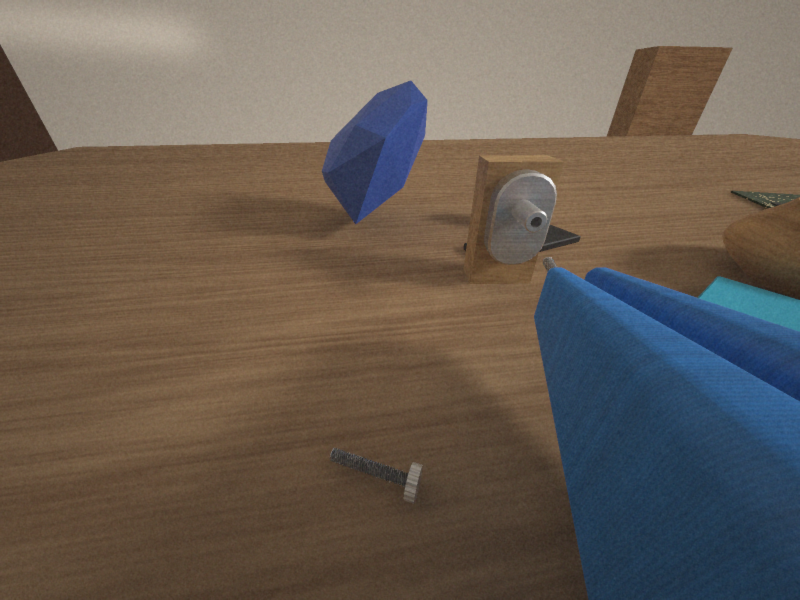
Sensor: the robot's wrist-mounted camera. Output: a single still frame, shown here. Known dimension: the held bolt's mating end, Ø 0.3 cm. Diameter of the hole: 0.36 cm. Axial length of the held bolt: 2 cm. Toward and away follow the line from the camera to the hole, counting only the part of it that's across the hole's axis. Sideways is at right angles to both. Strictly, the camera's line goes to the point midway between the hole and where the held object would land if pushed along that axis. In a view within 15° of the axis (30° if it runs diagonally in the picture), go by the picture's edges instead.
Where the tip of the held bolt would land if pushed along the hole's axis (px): [529, 242]
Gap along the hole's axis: 14 mm
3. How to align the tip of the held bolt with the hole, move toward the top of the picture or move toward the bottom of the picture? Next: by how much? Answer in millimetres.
Up, 6 mm
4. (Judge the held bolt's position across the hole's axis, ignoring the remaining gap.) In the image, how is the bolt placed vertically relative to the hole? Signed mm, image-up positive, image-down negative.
-6 mm
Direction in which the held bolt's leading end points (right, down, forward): [0.03, -0.66, 0.75]
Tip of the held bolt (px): [547, 260]
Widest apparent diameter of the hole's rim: 12 px
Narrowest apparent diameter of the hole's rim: 9 px
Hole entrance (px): [536, 222]
